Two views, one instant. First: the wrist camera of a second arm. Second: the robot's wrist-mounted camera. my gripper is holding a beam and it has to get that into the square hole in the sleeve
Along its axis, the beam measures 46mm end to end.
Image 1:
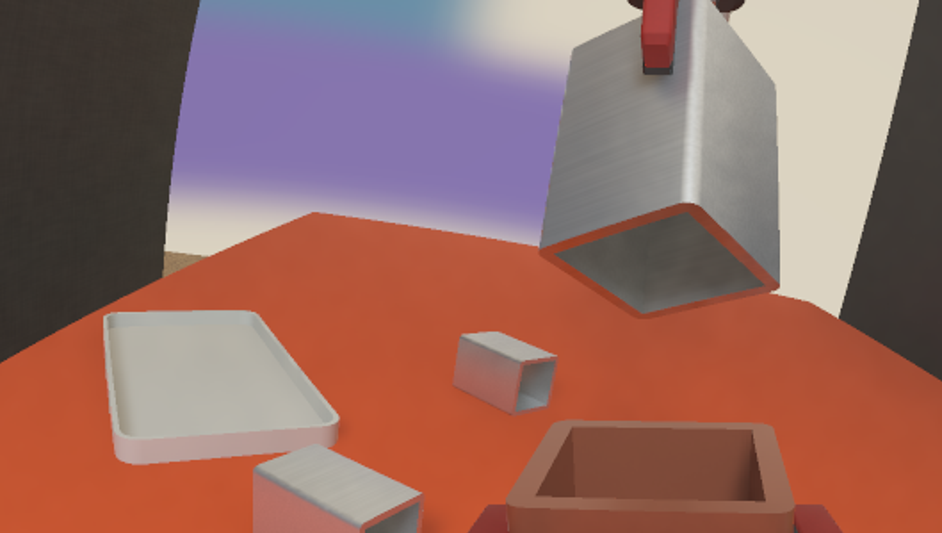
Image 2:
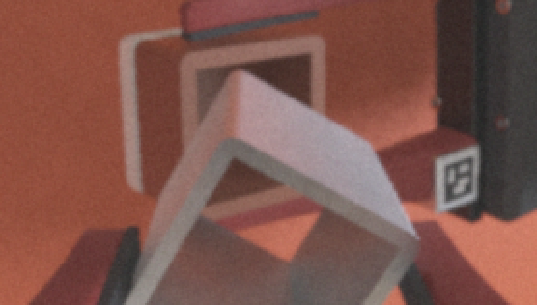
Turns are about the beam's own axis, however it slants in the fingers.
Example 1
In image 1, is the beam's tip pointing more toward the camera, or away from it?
Toward
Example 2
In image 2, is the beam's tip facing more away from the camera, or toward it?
Away
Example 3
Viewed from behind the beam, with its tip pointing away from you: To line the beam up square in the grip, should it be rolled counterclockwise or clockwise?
Counterclockwise
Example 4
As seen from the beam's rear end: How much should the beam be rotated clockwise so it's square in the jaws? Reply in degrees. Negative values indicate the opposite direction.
-31.5
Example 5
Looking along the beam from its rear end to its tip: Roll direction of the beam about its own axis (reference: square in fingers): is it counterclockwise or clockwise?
Clockwise
